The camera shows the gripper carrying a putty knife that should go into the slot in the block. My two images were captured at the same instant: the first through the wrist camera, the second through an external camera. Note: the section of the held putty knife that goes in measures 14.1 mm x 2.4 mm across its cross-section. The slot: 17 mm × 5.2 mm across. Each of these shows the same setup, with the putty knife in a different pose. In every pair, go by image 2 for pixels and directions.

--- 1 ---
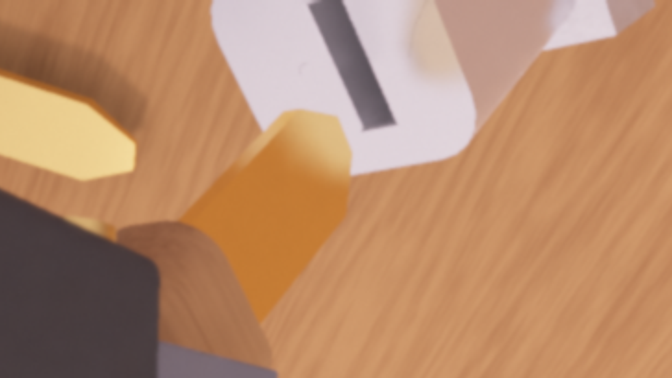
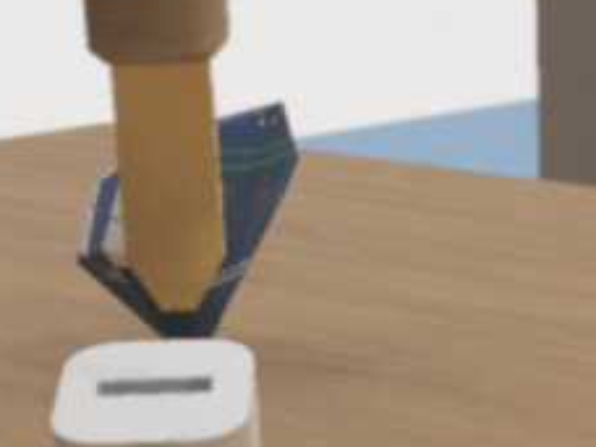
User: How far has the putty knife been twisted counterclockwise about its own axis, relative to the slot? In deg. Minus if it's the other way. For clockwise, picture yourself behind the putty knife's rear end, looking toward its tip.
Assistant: -3
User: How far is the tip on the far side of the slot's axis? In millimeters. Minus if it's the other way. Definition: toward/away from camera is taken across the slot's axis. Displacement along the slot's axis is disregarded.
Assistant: 1.5

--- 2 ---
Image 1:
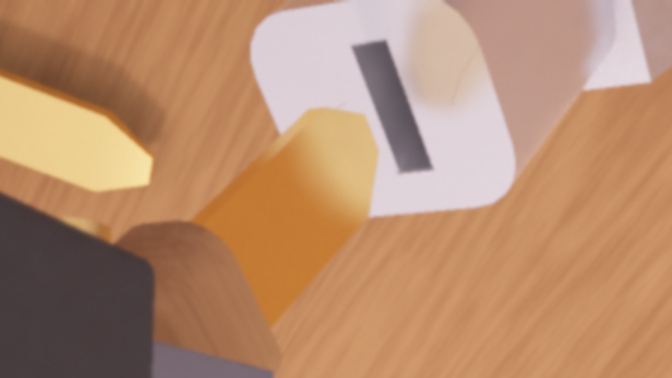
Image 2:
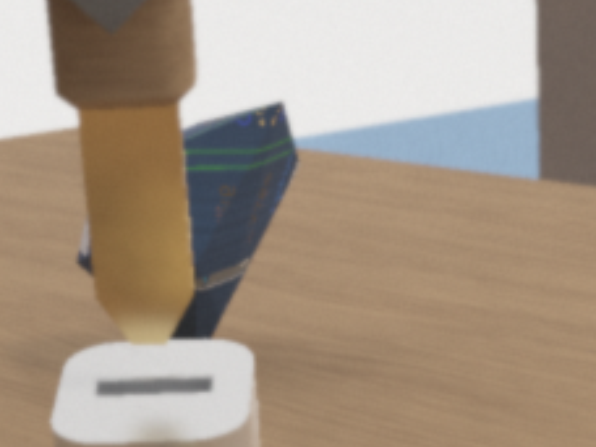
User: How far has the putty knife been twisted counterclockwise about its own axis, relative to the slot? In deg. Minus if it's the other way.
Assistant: 0
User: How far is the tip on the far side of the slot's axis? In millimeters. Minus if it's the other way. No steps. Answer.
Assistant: 0.0

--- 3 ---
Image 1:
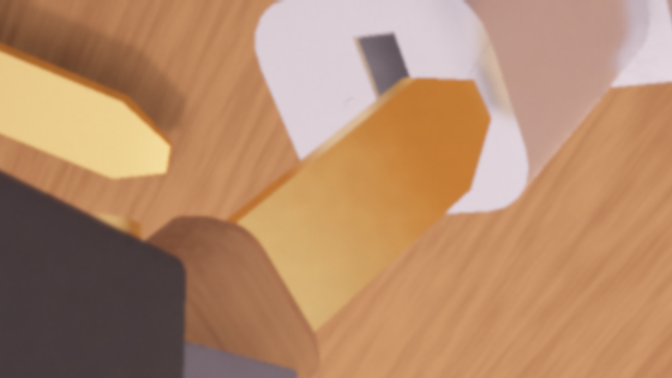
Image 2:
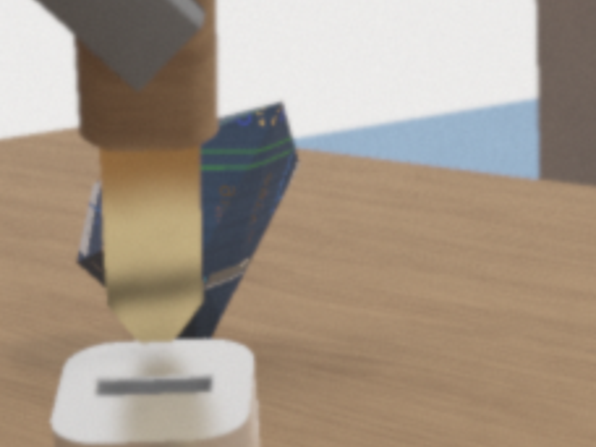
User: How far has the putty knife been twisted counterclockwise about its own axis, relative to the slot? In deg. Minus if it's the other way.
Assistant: 5
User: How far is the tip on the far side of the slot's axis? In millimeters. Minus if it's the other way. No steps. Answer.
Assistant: 12.2

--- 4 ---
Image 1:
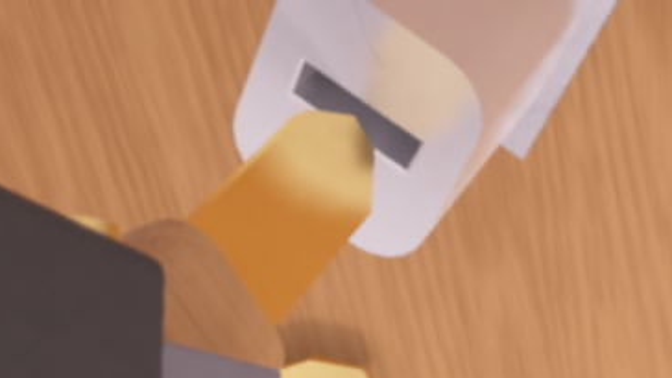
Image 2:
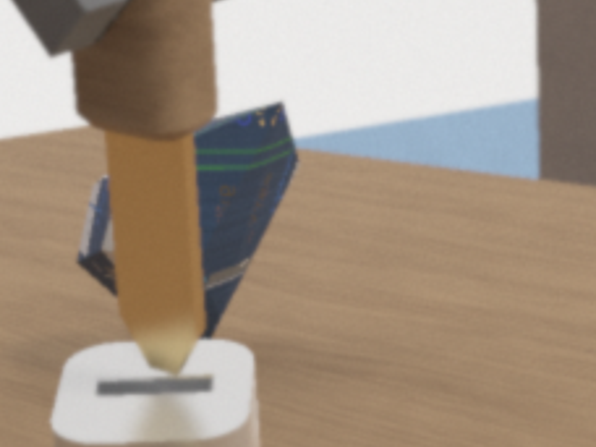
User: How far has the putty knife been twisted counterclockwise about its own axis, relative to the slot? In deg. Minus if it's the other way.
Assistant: -34
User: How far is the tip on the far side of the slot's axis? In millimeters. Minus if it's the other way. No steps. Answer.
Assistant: -0.1
